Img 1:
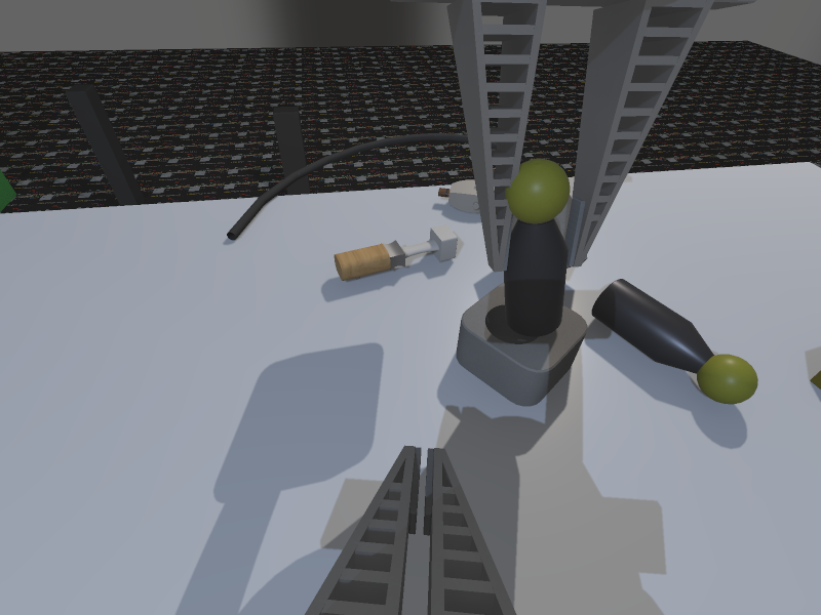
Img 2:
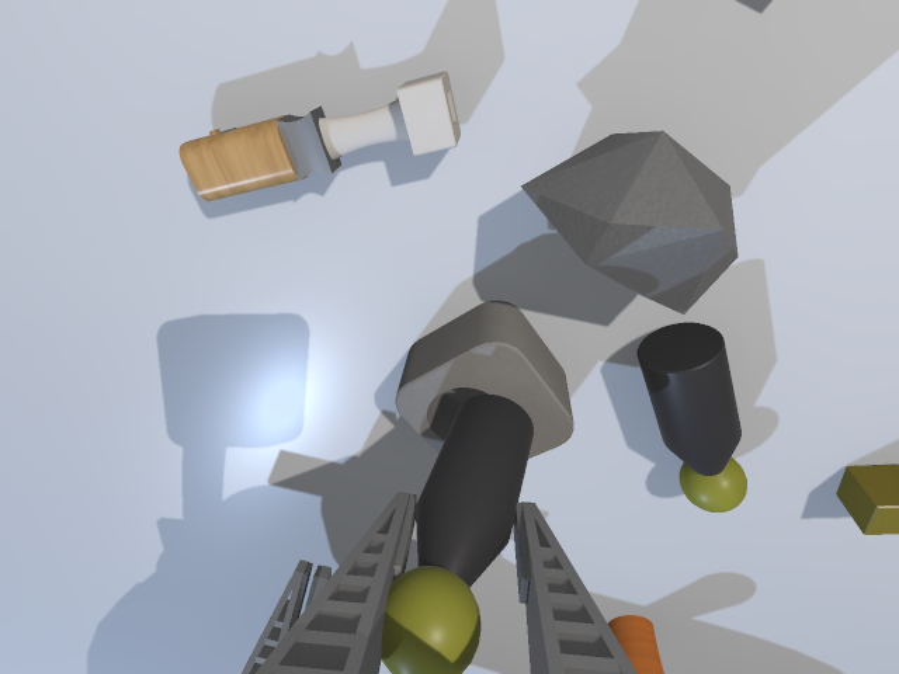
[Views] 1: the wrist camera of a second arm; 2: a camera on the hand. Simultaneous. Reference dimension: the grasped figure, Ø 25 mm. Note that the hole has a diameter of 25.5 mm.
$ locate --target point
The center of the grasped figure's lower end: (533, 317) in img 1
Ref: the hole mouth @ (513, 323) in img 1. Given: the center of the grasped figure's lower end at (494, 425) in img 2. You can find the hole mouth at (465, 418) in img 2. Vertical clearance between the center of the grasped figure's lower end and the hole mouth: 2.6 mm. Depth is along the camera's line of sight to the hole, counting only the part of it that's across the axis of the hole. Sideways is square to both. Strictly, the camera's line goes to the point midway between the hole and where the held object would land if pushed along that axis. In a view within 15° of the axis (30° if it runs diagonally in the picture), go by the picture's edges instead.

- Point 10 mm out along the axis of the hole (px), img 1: (517, 307)
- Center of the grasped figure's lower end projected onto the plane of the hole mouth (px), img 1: (531, 320)
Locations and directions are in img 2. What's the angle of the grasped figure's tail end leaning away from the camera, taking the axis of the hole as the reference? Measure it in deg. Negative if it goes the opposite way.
-1
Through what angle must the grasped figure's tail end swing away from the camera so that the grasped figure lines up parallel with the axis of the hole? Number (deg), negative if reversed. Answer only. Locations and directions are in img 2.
1
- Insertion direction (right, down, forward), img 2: [0.09, -0.55, 0.83]
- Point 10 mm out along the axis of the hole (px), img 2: (463, 440)
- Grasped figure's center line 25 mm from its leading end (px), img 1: (534, 275)
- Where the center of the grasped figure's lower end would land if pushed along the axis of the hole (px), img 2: (494, 419)
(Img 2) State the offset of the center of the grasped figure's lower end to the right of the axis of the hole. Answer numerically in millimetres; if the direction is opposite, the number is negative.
9.3
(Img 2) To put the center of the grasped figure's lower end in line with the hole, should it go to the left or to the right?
Left
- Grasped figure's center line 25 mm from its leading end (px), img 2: (475, 483)
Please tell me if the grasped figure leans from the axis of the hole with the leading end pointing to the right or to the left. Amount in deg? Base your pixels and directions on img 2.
12° right
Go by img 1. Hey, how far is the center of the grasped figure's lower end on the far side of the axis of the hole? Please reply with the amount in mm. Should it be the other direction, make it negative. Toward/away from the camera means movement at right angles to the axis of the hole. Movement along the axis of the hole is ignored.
5.1
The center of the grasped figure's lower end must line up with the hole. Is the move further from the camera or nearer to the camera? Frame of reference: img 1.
Nearer
